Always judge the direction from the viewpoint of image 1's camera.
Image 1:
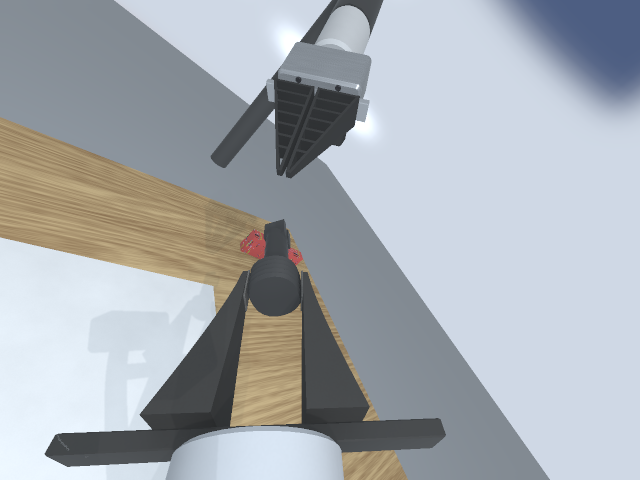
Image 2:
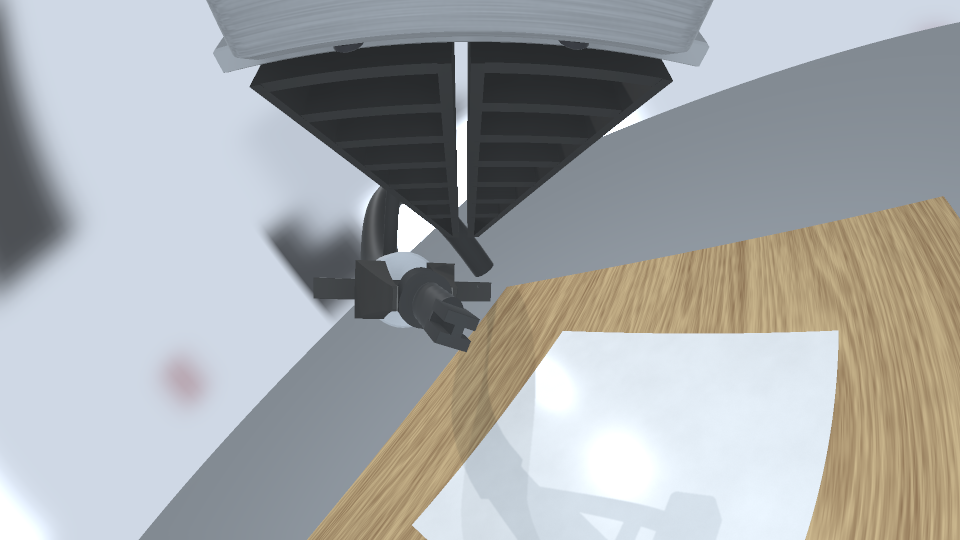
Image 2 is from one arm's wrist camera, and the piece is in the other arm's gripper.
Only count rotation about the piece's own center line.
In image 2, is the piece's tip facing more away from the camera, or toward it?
Toward
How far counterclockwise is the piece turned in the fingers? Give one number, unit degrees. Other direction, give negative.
19
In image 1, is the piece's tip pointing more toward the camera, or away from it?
Away
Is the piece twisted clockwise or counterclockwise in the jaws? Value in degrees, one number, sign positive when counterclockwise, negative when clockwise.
19
